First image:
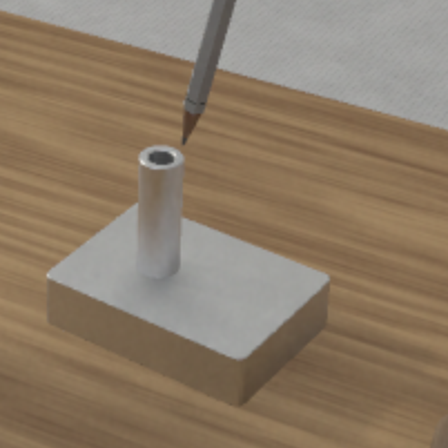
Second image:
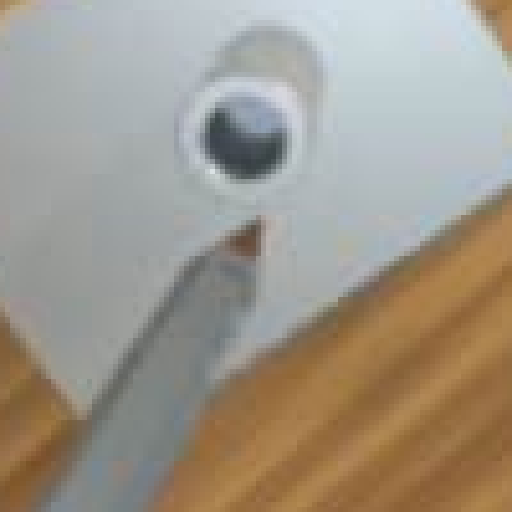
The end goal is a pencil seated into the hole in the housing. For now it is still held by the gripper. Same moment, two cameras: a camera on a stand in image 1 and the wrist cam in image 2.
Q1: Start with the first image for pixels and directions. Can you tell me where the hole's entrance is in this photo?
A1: [161, 156]

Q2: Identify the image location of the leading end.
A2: [183, 145]

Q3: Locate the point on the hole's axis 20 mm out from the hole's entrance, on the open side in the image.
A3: [163, 102]

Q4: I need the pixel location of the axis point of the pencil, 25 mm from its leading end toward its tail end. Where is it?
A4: [200, 83]

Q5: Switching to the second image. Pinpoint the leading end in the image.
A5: [259, 220]

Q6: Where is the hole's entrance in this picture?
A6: [243, 141]

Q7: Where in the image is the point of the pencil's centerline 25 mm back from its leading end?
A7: [198, 320]

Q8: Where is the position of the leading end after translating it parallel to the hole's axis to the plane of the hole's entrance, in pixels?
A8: [261, 216]

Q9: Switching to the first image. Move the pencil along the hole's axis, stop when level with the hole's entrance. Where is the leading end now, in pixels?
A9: [182, 150]

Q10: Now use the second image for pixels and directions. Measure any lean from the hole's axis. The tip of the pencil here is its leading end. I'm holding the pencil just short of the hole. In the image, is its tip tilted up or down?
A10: Up

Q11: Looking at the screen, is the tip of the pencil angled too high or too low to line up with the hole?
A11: Too high

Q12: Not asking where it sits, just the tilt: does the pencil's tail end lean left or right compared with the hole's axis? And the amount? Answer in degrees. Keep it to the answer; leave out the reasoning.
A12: 10 deg left

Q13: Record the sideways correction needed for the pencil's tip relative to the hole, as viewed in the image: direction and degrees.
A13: Left, 10°

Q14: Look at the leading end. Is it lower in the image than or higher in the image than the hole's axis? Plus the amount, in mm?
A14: 8.1 mm lower

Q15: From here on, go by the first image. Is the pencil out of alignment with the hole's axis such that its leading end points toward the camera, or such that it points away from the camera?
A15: away

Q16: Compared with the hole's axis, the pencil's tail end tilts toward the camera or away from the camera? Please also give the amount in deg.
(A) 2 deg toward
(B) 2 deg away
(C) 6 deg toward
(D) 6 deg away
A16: C

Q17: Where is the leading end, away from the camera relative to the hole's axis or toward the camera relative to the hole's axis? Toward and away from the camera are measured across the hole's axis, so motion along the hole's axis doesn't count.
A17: away

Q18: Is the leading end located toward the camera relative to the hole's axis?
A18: no
